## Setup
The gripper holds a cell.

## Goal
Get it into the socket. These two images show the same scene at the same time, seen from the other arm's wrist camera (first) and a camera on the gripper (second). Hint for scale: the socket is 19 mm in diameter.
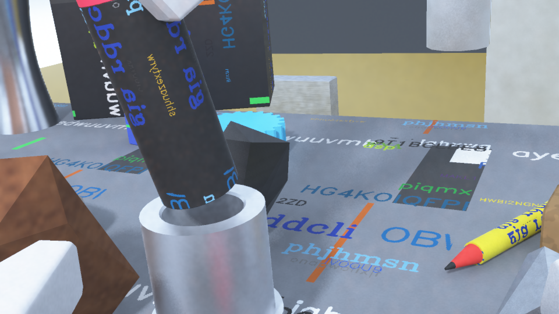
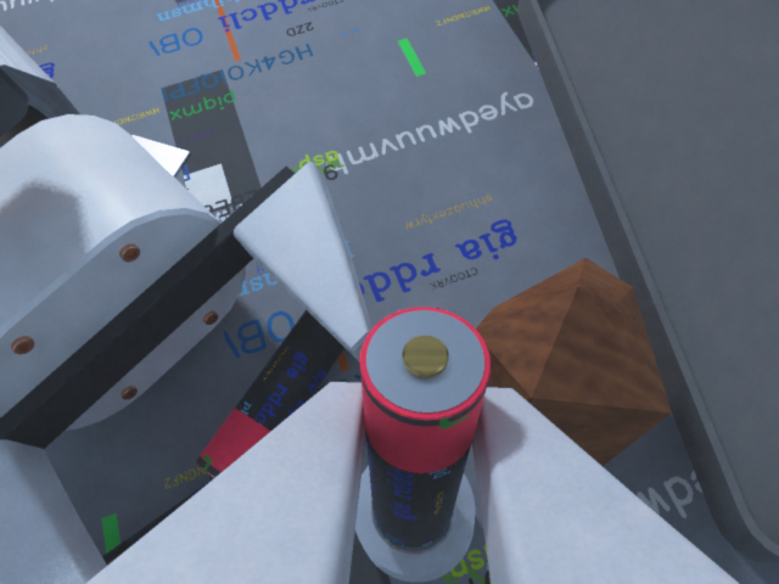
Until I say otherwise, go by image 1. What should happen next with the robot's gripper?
Tilt the cell's top 12° right and 4° farther from the camera, pivoting on its tip. Then slide it straight in.
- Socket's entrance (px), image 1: (202, 206)
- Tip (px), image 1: (200, 188)
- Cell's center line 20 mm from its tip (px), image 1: (169, 109)
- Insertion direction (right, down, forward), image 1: [0.08, 0.94, 0.33]
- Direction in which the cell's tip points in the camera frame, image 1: [0.27, 0.87, 0.42]
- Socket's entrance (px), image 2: (413, 507)
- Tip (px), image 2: (412, 505)
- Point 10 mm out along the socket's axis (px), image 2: (412, 503)
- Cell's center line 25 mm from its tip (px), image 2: (416, 465)
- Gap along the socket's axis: 4.7 mm
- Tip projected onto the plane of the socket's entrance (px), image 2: (412, 507)
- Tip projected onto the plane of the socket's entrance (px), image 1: (203, 206)
